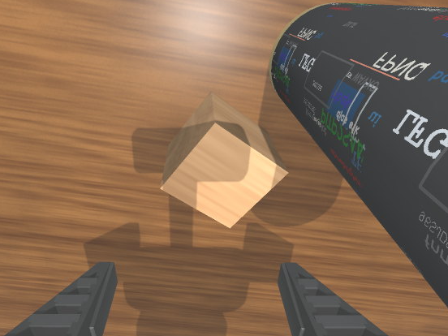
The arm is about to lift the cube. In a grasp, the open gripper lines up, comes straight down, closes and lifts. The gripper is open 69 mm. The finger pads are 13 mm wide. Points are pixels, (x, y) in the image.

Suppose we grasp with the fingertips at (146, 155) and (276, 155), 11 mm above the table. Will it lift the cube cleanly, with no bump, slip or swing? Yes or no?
Yes
